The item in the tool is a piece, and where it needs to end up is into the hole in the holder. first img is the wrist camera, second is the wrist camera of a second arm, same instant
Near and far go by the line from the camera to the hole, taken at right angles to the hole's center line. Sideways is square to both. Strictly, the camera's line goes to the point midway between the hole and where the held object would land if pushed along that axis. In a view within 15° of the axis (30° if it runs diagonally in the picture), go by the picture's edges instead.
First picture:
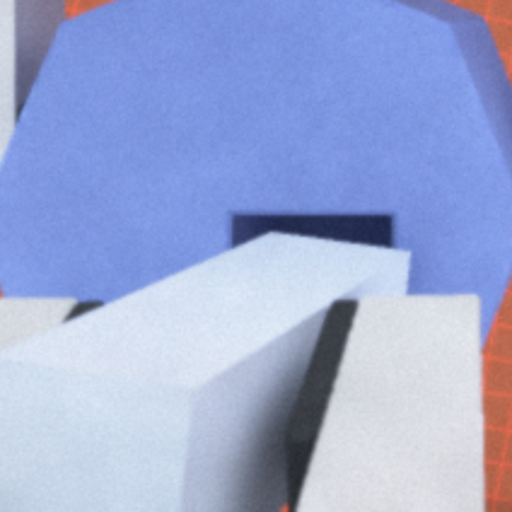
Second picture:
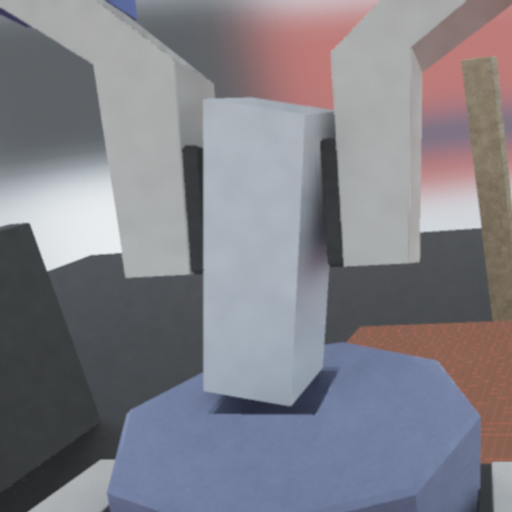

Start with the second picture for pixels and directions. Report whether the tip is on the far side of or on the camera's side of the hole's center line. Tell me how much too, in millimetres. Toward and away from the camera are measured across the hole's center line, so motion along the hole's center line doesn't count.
1.9 mm to the far side
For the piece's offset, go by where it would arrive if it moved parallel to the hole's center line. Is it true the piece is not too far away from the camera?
No
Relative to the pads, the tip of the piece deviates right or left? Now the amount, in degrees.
11° left
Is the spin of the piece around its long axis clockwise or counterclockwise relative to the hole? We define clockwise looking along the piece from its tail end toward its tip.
clockwise
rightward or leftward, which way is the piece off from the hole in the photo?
leftward
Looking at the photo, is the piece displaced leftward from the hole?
Yes
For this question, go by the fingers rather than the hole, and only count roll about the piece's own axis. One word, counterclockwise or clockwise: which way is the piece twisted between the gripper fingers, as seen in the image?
clockwise
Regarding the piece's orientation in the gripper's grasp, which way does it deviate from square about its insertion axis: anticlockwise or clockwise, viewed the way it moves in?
Clockwise
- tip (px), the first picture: (332, 315)
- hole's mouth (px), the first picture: (310, 298)
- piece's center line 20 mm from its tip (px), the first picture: (229, 383)
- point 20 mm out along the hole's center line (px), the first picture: (238, 363)
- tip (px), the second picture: (266, 378)
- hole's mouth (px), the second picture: (279, 388)
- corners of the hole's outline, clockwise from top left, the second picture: (248, 367), (338, 368), (314, 413), (211, 412)
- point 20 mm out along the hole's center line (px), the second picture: (266, 258)
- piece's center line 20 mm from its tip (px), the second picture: (271, 250)
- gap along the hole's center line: 1.0 mm
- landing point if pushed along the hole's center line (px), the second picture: (267, 384)
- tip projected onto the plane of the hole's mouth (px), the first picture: (334, 312)
